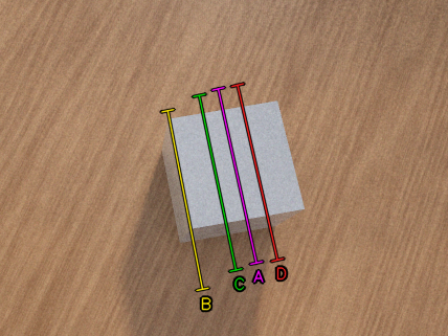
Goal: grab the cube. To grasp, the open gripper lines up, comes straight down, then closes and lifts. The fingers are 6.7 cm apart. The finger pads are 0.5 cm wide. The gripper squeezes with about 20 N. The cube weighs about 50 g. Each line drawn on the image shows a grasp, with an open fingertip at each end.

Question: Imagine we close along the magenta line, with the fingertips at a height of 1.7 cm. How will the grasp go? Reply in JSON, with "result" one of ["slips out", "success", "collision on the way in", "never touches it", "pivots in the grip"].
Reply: {"result": "success"}
